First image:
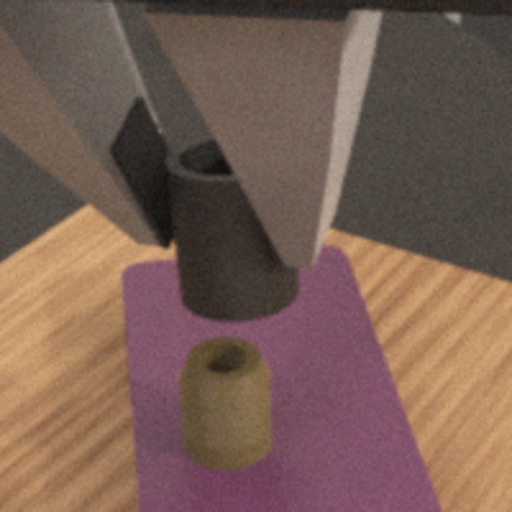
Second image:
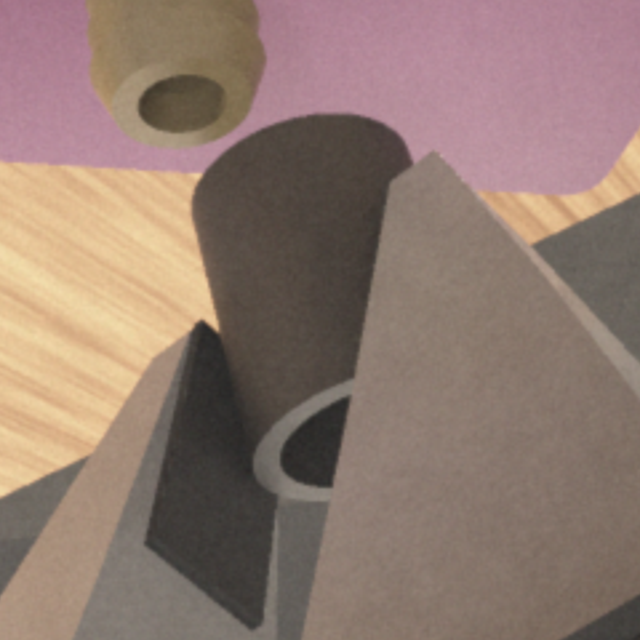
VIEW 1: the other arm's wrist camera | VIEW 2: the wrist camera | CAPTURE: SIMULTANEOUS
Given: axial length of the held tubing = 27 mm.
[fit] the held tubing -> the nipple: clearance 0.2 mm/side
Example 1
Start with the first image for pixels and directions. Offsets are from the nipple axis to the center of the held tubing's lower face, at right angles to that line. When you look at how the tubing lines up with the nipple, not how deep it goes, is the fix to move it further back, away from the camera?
No
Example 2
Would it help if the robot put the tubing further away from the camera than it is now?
No
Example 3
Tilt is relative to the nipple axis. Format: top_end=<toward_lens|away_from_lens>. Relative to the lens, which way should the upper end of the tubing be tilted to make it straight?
top_end=toward_lens
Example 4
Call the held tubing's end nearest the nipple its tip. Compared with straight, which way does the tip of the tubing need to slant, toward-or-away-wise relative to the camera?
Away from the camera
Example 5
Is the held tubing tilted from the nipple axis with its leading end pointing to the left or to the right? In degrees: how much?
2 deg right
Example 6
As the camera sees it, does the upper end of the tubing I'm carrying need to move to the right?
Yes
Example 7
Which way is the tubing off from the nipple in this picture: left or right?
right
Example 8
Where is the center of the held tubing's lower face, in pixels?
(239, 293)
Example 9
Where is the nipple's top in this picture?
(223, 358)
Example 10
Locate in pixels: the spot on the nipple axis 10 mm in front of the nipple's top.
(221, 312)
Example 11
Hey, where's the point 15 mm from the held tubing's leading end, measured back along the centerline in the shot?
(233, 218)
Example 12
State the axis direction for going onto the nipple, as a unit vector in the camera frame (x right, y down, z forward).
[0.05, 0.78, 0.62]
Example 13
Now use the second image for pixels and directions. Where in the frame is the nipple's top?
(182, 104)
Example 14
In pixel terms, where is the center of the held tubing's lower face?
(301, 186)
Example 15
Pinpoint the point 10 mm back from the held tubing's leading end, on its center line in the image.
(328, 271)
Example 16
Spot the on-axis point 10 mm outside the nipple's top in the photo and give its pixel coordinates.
(192, 190)
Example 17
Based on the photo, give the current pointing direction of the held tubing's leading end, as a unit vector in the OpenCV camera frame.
[-0.27, -0.71, 0.65]
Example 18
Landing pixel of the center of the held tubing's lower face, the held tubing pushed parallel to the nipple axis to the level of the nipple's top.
(293, 143)
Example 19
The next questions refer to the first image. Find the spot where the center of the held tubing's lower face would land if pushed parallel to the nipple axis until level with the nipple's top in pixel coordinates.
(240, 317)
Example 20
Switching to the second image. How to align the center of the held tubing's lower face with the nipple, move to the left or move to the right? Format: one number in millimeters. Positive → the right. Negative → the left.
-10
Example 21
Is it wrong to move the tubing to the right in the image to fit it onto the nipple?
Yes
